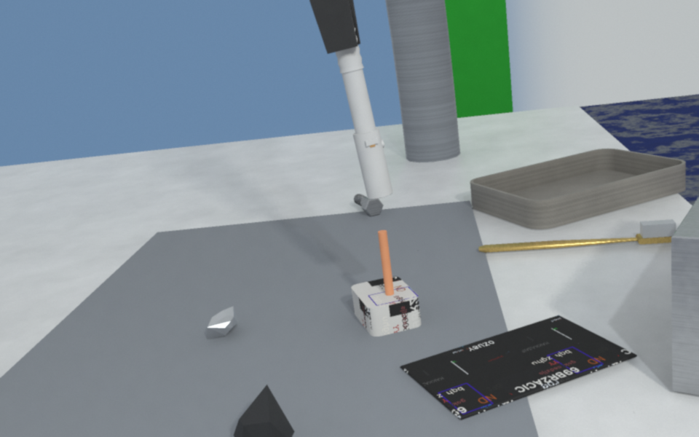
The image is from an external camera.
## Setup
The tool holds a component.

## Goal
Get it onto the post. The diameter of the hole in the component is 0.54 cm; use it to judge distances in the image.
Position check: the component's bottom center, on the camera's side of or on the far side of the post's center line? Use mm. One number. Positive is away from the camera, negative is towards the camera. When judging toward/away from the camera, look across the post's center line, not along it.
-7.6
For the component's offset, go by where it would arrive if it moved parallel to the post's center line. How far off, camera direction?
7.6 mm too close to the camera.
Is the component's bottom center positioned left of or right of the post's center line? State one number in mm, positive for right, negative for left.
+1.3
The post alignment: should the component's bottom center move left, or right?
left
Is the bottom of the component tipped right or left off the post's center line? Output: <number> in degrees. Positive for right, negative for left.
+6
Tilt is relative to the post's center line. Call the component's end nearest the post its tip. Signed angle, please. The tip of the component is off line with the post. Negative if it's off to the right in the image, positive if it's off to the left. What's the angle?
-6°
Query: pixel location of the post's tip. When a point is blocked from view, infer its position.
(382, 231)
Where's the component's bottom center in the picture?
(380, 195)
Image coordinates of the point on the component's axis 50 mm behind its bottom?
(359, 104)
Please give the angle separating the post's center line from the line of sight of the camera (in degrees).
73°
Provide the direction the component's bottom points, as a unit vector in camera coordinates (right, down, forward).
[0.23, 0.94, 0.24]
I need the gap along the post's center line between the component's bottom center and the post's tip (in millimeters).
22.9 mm
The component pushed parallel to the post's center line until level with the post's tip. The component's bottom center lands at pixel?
(385, 235)
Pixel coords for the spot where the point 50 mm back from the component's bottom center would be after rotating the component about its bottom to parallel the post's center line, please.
(369, 103)
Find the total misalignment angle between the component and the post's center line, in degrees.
6°
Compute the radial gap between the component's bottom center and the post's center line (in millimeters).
7.7 mm
